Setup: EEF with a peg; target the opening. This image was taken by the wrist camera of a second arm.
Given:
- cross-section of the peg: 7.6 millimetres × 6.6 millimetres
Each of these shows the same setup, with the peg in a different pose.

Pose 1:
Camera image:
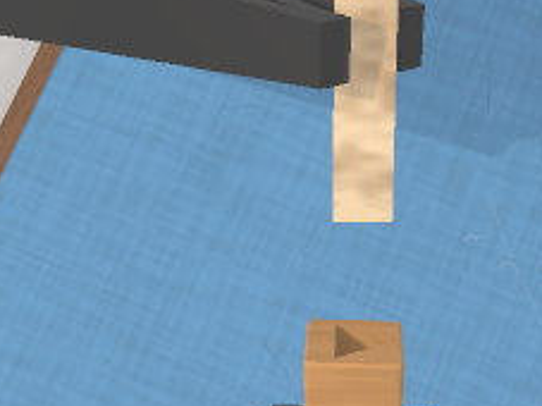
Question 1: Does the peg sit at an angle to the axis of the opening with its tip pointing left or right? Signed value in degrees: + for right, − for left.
0

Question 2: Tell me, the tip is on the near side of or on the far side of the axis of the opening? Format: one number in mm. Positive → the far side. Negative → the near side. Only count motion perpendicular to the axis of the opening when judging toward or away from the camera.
+3.9

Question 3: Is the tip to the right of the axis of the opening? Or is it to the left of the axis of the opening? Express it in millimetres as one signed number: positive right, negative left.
+0.7

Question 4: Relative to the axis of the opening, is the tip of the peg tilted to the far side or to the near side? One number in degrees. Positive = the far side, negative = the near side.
-7
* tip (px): [361, 216]
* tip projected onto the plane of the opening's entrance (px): [359, 326]

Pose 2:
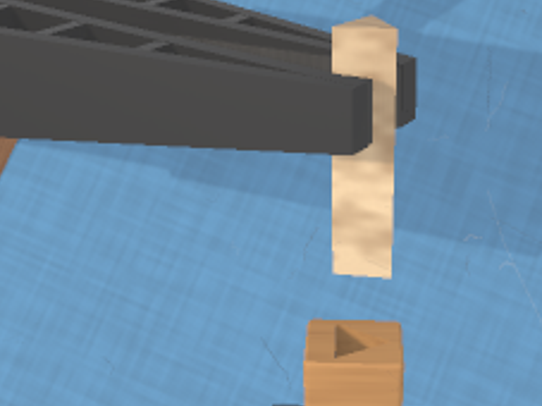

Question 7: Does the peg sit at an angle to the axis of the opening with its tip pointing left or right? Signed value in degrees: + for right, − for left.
0

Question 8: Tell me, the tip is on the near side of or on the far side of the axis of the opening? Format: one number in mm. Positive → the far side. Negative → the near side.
+0.9

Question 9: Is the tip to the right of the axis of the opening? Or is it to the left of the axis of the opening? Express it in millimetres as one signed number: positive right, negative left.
+1.2

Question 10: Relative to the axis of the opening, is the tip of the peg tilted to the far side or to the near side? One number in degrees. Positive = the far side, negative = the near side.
0
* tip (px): [364, 268]
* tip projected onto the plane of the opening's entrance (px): [362, 337]

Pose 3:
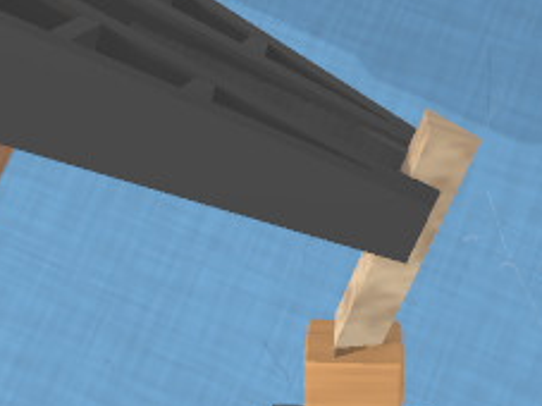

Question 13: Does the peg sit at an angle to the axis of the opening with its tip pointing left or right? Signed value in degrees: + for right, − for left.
-19

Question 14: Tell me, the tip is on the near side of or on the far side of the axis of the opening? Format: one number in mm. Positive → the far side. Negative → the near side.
-1.9

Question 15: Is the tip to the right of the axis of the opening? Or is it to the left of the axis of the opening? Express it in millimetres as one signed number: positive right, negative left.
-0.5

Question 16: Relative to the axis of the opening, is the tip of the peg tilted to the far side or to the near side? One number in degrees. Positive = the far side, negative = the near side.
+8
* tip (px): [350, 334]
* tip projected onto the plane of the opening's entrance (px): [350, 348]
